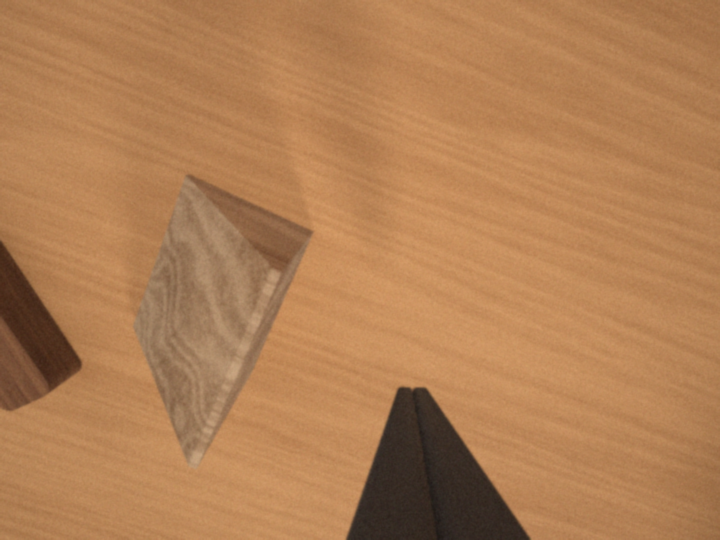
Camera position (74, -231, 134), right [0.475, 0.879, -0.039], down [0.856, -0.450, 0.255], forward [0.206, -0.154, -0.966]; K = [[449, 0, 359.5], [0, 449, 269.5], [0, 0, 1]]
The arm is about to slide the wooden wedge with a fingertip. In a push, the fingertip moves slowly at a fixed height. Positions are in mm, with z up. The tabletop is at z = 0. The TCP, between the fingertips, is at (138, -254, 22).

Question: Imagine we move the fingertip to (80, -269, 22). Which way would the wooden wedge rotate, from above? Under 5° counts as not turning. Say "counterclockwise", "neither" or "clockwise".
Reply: counterclockwise
